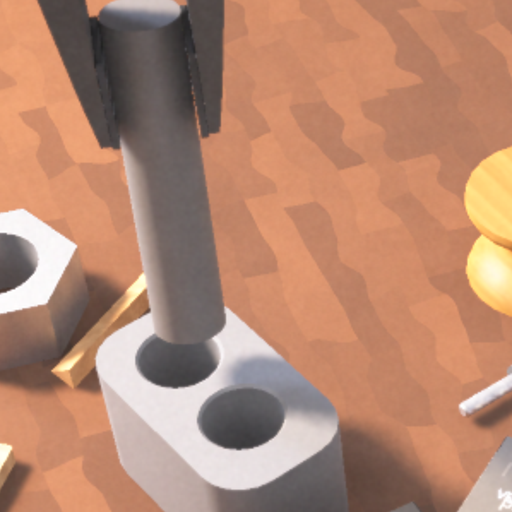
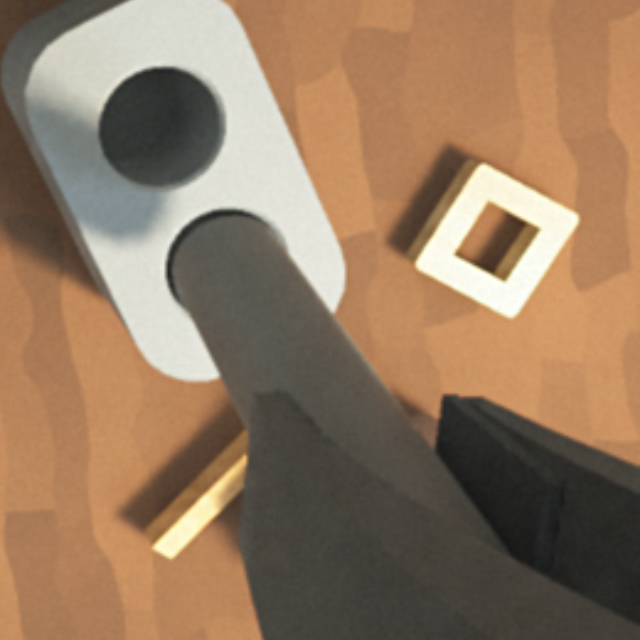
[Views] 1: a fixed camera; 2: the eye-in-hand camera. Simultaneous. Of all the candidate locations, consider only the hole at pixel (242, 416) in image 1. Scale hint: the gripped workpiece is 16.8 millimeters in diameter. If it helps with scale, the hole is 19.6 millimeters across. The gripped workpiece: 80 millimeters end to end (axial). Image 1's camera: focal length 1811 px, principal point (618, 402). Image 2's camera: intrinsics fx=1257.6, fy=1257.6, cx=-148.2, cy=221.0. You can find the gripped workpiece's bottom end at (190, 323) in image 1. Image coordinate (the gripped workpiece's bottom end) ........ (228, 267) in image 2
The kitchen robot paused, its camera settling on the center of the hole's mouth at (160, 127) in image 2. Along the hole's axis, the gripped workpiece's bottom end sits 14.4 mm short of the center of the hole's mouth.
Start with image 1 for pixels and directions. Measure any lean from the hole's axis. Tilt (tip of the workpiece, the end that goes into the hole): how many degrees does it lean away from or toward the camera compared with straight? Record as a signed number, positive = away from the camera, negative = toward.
-9°
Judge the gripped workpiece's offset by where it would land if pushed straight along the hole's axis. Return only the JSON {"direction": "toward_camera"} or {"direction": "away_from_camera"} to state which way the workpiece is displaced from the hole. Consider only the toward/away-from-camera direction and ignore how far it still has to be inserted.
{"direction": "away_from_camera"}
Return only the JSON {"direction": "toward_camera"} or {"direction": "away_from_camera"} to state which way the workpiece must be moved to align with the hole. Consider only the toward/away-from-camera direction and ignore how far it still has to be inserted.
{"direction": "toward_camera"}
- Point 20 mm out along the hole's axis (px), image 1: (232, 357)
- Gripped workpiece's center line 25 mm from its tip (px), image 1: (175, 233)
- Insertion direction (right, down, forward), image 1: [-0.04, 0.67, 0.74]
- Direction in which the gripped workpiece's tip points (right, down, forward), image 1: [-0.01, 0.78, 0.62]
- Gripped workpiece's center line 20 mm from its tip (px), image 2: (265, 328)
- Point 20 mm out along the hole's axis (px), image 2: (193, 149)
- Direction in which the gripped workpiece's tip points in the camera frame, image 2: [0.02, -0.38, 0.92]
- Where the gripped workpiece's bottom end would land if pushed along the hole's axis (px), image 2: (202, 243)
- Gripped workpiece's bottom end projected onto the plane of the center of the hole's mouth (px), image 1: (198, 365)
